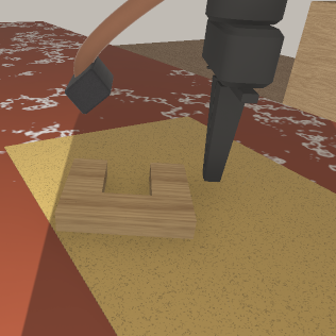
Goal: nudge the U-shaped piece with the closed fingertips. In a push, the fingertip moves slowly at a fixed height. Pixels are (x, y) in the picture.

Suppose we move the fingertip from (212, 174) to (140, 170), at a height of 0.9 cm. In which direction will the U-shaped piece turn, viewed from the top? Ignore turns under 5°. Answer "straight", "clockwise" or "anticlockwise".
anticlockwise
